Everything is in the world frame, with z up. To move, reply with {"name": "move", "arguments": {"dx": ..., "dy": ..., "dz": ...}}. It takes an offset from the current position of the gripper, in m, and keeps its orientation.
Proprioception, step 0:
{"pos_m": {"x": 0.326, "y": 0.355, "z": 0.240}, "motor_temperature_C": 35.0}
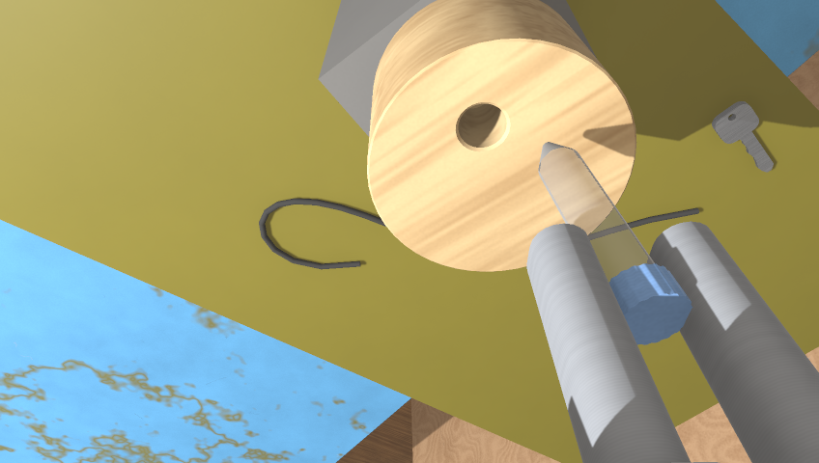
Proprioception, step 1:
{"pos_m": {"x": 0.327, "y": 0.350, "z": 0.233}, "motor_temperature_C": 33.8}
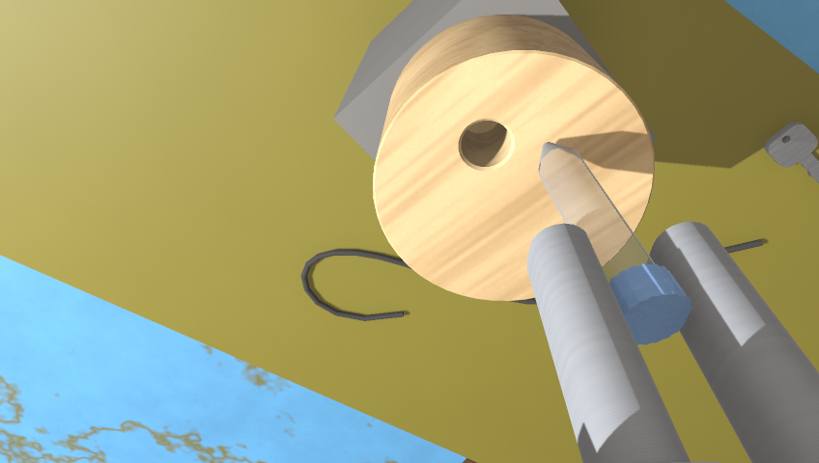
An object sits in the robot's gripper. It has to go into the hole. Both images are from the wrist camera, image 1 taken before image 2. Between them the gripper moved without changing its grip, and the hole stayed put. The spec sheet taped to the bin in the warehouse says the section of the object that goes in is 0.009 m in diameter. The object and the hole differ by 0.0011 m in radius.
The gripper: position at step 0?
{"x": 0.326, "y": 0.355, "z": 0.240}
